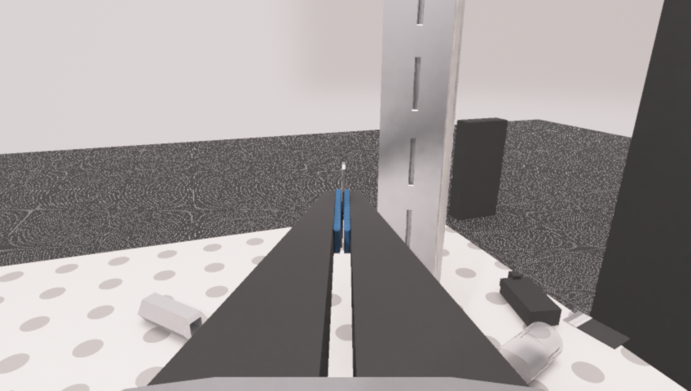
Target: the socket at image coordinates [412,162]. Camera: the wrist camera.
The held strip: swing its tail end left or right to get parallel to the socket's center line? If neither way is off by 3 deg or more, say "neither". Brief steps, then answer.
Tip at [342, 185]
30 mm back along its center line: [342, 214]
If it were straight, that would be at [317, 212]
The difference has a component of 23.6 px right
At about 2.88 px/mm, that's 23.6 / 2.88 = 8.2 mm
Its tail end leans asin(8.2 / 30) = 16° that way, so its tip points left
So: left
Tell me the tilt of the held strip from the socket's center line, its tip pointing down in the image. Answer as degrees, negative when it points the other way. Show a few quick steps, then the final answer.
Tip at [342, 185]
30 mm back along its center line: [342, 214]
If it were straight, that would be at [317, 212]
The difference has a component of 0.4 px down in the image
At about 2.79 px/mm, that's 0.4 / 2.79 = 0.1 mm
Its tail end leans asin(0.1 / 30) = 0° that way
So: 0
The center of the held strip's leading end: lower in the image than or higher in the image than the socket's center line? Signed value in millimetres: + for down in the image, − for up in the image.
7.0
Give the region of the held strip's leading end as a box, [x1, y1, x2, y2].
[340, 162, 345, 208]
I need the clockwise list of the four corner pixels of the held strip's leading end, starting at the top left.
[342, 162], [345, 162], [343, 208], [340, 208]
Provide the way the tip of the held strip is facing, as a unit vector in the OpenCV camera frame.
[0.00, -0.34, 0.94]
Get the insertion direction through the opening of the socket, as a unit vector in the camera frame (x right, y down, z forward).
[0.27, -0.32, 0.91]
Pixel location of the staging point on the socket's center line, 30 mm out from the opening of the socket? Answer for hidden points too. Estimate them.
[401, 183]
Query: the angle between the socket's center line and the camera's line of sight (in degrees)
16 deg
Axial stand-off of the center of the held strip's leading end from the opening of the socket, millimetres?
17.5 mm
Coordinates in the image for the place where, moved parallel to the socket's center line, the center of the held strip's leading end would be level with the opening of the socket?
[354, 173]
